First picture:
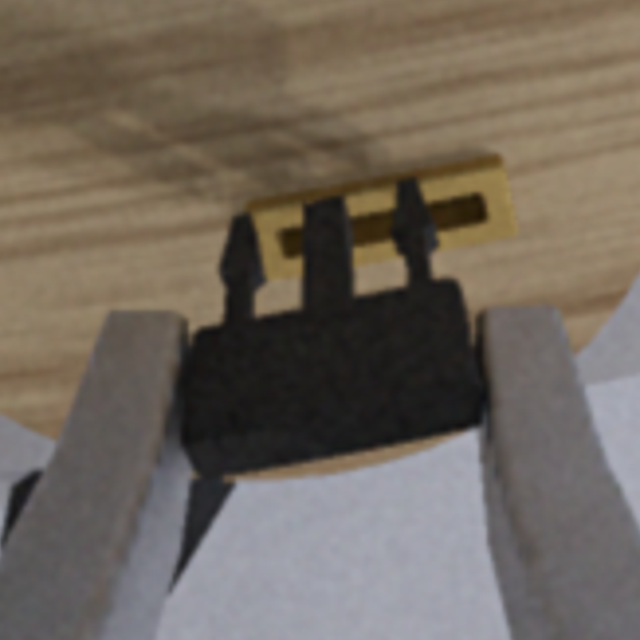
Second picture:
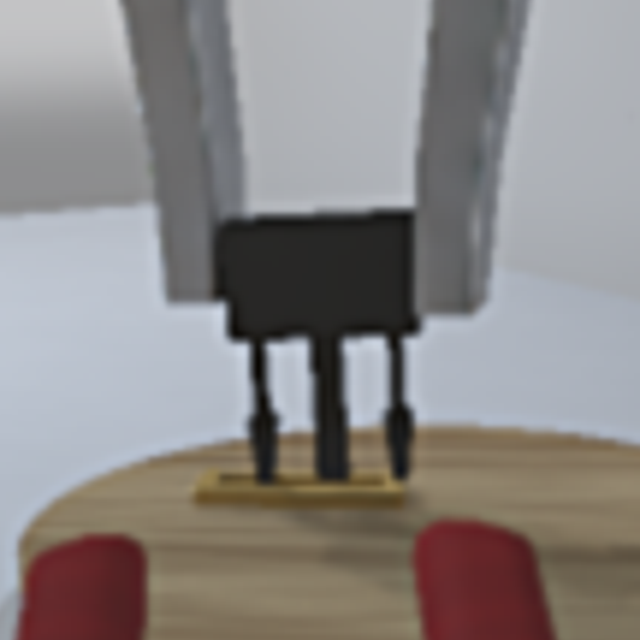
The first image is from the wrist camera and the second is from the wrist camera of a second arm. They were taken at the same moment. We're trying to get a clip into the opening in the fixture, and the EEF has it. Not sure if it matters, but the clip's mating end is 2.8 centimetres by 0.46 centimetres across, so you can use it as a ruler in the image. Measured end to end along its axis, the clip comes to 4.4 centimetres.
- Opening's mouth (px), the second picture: (300, 480)
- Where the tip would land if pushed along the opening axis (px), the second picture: (334, 490)
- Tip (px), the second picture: (334, 479)
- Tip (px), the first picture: (327, 210)
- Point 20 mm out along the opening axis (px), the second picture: (298, 366)

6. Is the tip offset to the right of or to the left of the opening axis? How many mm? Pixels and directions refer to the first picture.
7.3 mm left

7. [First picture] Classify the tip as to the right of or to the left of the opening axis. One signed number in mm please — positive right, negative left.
-7.3
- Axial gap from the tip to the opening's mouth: 1.9 mm
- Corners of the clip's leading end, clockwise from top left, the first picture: (230, 216), (416, 176), (423, 204), (240, 243)

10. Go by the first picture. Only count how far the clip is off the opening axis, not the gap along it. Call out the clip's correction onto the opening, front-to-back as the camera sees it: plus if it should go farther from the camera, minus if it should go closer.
+3.9 mm
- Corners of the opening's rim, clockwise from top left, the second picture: (220, 474), (385, 476), (384, 485), (214, 483)
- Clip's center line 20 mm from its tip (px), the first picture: (329, 300)
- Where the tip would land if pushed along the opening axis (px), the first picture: (327, 202)
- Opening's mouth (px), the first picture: (381, 226)

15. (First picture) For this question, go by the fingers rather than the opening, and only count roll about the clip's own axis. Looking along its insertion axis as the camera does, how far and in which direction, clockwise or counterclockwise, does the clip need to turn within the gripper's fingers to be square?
It needs to turn 12° clockwise in the fingers.
